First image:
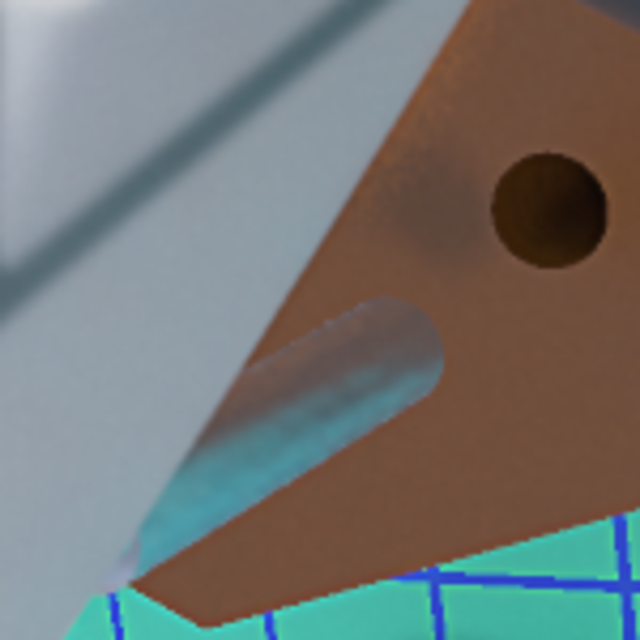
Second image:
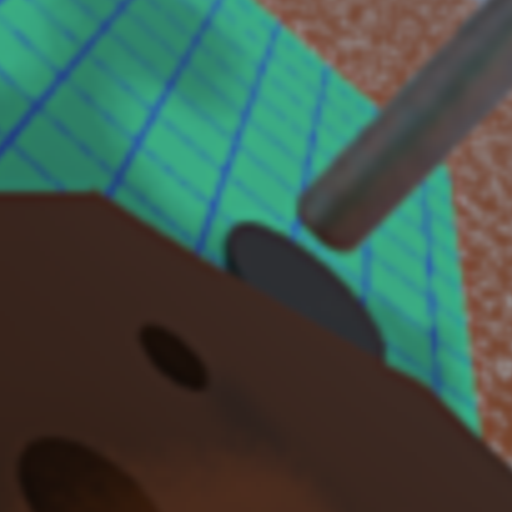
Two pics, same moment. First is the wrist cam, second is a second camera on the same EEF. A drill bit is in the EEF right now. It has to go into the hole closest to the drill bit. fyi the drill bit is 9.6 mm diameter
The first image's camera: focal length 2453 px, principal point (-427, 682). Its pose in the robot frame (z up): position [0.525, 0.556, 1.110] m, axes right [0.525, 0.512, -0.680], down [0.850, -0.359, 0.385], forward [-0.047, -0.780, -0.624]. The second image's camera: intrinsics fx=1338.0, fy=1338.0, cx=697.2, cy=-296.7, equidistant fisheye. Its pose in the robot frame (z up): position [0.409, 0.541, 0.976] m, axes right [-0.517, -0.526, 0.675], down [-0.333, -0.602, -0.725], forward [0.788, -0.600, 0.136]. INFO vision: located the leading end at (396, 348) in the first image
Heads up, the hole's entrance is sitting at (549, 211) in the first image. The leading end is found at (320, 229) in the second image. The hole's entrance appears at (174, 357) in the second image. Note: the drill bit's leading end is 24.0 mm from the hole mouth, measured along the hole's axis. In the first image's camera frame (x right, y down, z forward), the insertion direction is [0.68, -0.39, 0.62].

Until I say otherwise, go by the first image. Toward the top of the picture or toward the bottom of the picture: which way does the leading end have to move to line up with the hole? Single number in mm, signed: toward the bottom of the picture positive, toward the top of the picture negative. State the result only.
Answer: -6
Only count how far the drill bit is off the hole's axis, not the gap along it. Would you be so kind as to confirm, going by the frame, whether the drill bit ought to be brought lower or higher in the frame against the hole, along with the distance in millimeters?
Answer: Higher, 6 mm
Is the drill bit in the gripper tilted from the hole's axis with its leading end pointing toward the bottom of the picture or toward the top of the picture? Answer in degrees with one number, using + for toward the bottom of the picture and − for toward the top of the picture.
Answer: 1
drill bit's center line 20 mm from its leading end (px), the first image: (277, 419)
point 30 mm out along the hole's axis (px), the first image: (392, 307)
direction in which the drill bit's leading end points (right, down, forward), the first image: [0.69, -0.37, 0.62]
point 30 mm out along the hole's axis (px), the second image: (328, 195)
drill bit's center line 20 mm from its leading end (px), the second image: (429, 117)
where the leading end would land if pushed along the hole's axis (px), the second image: (201, 353)
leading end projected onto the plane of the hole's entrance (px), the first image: (519, 270)
